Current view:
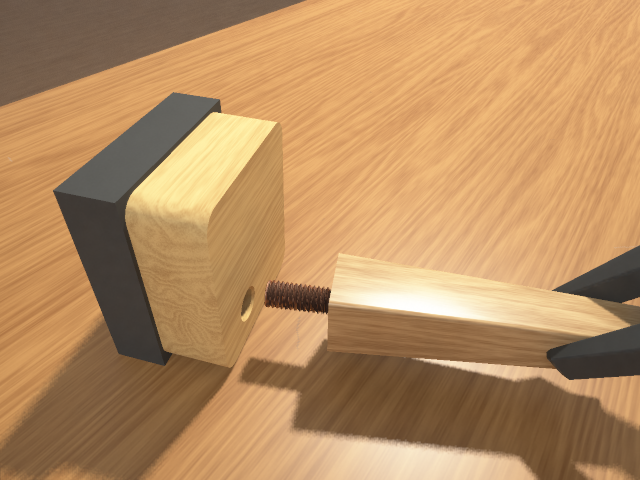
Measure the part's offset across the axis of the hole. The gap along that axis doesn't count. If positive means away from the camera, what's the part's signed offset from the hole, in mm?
-7.0 mm

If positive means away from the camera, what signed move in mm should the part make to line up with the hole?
+7.0 mm

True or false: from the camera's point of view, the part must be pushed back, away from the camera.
True

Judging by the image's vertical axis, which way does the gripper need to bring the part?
Down

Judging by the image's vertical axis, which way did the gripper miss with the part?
Up

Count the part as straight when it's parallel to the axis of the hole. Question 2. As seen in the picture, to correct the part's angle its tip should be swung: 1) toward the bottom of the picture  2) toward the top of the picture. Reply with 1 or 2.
2

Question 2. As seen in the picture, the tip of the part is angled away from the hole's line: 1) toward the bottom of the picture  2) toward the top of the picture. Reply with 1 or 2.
1

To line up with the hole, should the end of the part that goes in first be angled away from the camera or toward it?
away

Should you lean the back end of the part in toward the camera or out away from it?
toward
